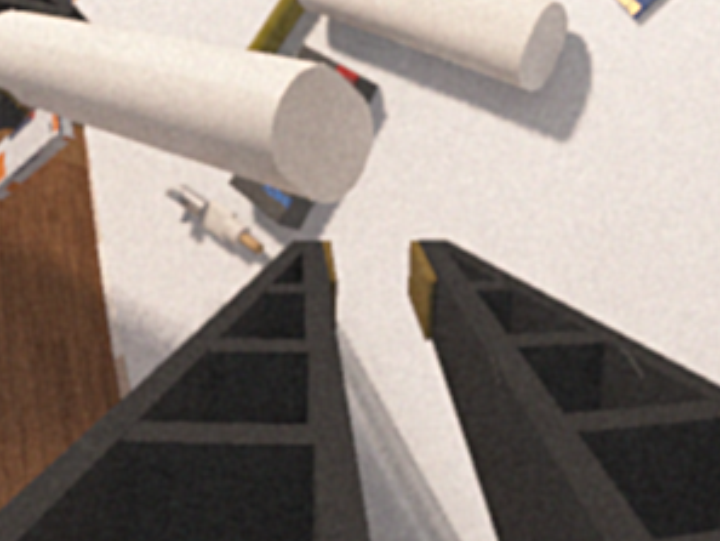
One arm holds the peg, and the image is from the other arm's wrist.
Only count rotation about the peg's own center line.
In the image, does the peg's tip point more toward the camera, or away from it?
Toward
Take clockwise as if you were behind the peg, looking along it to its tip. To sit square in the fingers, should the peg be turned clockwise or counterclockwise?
Counterclockwise
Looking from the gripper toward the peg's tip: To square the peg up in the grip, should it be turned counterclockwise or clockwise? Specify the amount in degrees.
Counterclockwise, 11°
